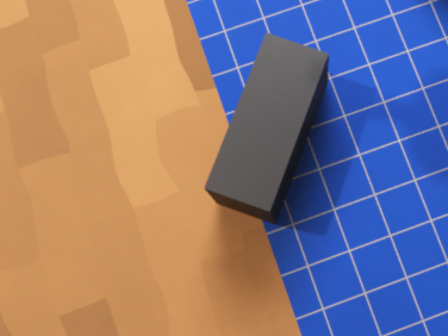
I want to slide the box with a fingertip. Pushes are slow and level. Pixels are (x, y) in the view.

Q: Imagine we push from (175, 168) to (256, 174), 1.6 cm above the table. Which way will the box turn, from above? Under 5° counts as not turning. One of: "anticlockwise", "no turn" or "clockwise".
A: anticlockwise
